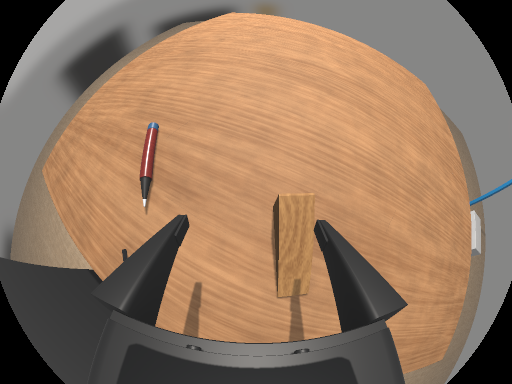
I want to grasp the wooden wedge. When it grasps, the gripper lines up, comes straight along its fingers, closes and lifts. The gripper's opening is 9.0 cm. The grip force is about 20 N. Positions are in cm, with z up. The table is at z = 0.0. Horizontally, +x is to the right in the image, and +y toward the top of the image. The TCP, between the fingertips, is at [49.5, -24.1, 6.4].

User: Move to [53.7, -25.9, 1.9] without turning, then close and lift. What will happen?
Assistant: It's held firmly, and lifts cleanly.

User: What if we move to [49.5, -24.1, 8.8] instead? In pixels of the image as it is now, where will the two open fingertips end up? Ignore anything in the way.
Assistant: [174, 212] and [329, 217]

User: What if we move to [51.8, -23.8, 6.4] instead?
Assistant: [218, 217] and [340, 219]

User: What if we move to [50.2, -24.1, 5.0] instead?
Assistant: [202, 224] and [315, 227]

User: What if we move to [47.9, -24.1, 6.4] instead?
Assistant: [169, 218] and [293, 225]
